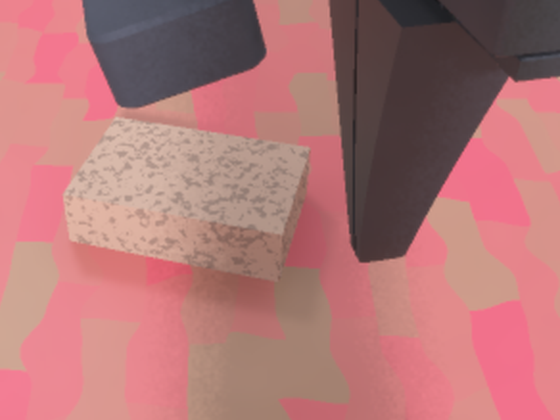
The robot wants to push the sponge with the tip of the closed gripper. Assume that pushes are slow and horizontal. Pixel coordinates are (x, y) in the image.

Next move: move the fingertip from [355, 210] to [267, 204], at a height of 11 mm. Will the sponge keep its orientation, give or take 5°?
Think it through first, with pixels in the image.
In the image, it goes mostly left.
The center of mass is at [191, 193]. Projected to the push's height, it's at [191, 199].
The push's line passes through the center of mass.
Pushing left, through the center of mass, slides it with almost no turn.
Answer: Yes
